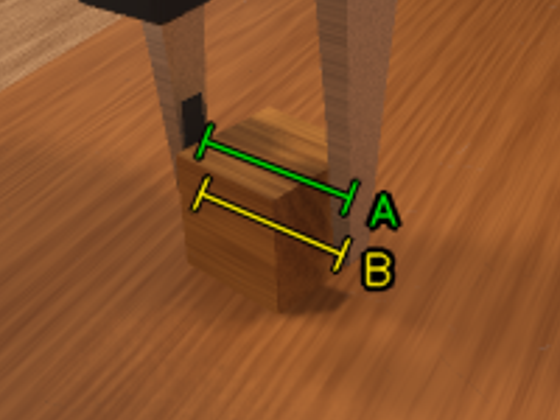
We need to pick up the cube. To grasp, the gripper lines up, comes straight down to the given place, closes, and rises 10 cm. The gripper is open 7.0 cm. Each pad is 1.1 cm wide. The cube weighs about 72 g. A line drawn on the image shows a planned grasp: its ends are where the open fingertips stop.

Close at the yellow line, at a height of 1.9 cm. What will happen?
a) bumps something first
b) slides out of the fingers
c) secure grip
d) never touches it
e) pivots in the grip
c
